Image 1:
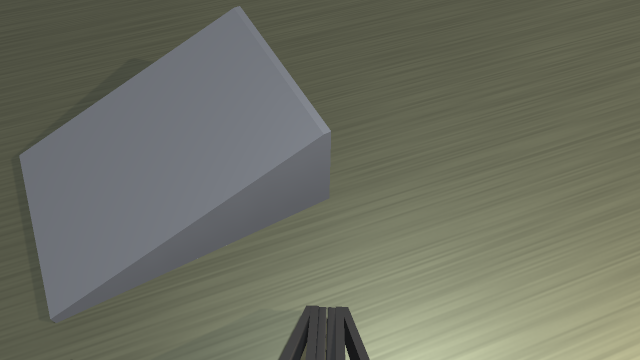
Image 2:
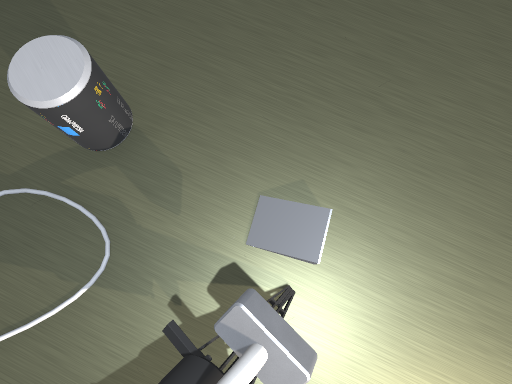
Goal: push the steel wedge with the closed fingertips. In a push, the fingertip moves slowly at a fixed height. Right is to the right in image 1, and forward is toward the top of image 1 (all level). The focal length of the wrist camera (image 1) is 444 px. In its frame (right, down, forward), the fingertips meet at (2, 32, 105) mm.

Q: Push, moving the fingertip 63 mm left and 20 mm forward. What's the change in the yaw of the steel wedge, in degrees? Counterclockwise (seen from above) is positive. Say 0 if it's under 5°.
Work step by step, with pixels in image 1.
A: The push goes from (326, 316) to (85, 239).
In image 1, it goes mostly left.
The center of mass is at (197, 144). Projected to the push's height, it's at (200, 153).
The push's line passes below the center of mass.
Pushing left, below the center of mass, turns it clockwise.
Answer: -22
